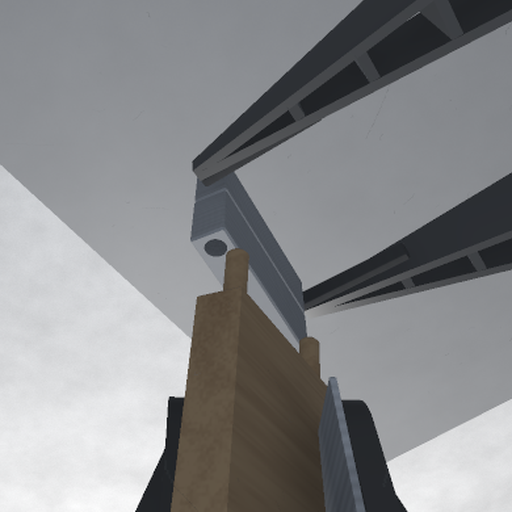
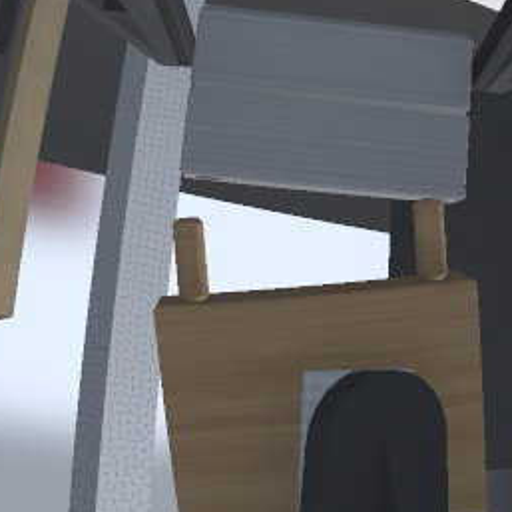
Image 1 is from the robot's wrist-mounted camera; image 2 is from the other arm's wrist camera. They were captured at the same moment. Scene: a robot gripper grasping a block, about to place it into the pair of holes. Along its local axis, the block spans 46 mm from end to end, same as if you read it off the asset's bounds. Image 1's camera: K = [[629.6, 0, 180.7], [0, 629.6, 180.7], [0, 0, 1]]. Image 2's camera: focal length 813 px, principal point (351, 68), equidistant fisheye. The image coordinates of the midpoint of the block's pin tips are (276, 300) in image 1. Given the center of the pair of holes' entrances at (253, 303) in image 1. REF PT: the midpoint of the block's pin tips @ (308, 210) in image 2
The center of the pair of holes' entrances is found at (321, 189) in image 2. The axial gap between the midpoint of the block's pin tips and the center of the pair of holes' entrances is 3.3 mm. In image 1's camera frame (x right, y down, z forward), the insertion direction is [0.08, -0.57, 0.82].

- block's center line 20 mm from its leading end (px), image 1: (274, 401)
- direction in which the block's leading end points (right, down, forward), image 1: [0.12, -0.73, 0.67]
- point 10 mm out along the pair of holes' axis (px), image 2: (315, 261)
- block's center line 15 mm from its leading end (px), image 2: (317, 320)
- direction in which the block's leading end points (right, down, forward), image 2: [-0.07, -0.99, 0.07]
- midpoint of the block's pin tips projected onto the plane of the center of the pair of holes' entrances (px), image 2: (310, 184)
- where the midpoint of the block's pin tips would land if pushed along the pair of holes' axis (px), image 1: (275, 287)
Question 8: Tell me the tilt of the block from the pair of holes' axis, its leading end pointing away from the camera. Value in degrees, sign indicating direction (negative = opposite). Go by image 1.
-12
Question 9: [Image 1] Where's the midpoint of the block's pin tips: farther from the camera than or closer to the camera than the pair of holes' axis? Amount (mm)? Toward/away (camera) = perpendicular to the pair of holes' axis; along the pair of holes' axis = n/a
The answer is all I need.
4 mm closer
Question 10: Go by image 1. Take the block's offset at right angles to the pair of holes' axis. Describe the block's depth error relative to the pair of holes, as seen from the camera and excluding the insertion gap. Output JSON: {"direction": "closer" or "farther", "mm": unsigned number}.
{"direction": "closer", "mm": 4}
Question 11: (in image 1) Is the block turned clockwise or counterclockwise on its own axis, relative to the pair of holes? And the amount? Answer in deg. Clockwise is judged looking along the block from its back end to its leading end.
0°
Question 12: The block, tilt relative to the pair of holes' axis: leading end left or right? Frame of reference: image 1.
right
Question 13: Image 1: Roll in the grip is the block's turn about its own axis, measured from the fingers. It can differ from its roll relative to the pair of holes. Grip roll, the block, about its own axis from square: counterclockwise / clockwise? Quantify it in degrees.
31° counterclockwise
